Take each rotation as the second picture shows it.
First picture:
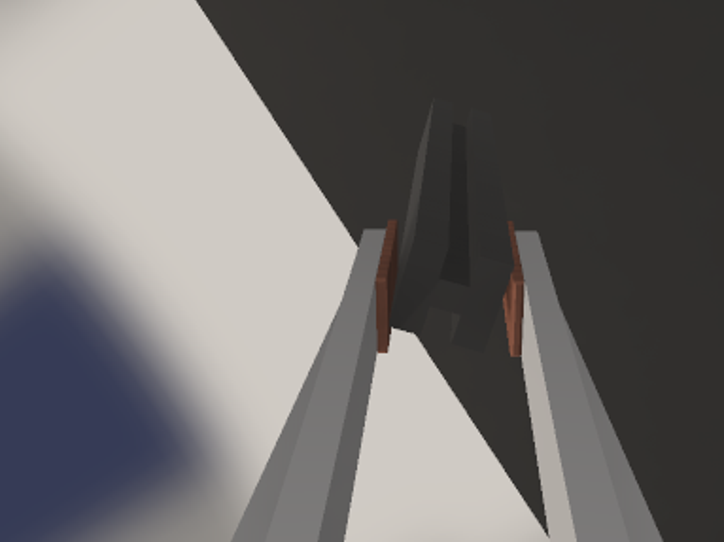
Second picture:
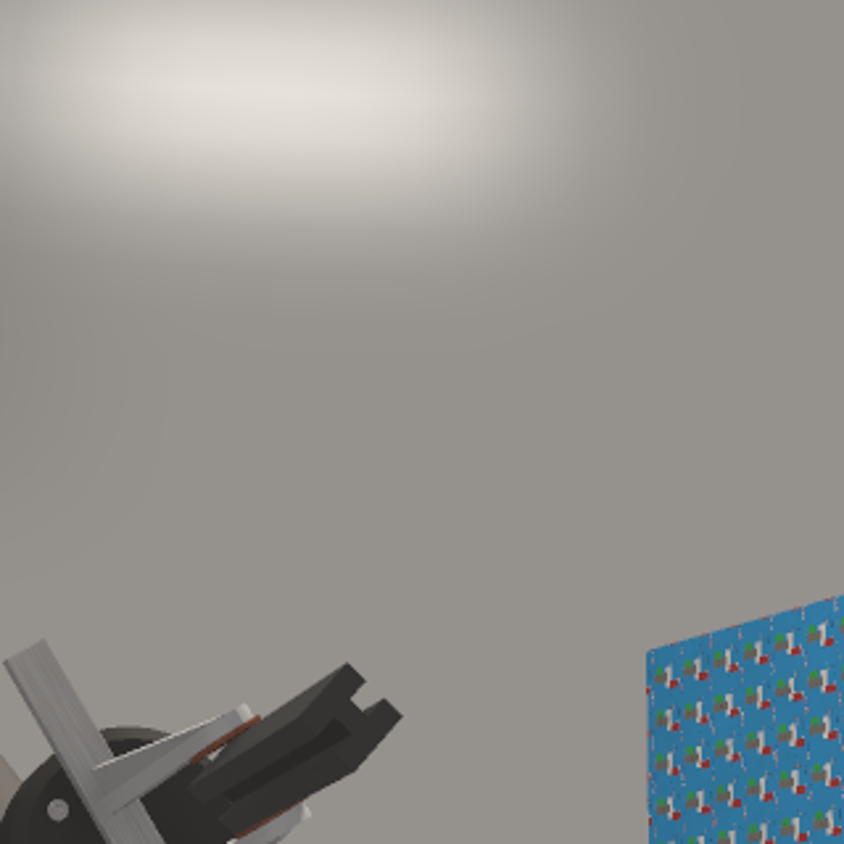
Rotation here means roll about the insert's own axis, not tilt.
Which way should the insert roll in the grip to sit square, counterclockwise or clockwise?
clockwise
